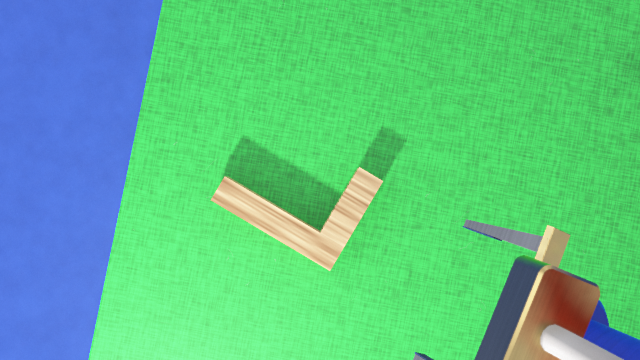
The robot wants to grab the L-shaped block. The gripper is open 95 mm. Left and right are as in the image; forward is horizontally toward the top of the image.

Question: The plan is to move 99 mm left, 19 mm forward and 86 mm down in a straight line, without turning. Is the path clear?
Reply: Yes.
